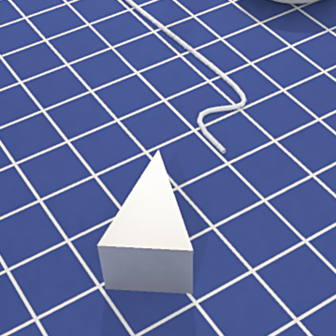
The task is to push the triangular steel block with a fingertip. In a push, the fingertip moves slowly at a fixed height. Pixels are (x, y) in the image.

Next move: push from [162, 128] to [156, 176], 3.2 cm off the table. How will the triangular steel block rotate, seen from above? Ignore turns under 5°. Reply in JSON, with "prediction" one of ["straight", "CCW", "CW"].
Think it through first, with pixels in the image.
In the image, it goes mostly down.
The center of mass is at [151, 235]. Projected to the push's height, it's at [150, 221].
The push's line passes through the center of mass.
Pushing down, through the center of mass, slides it with almost no turn.
Answer: {"prediction": "straight"}
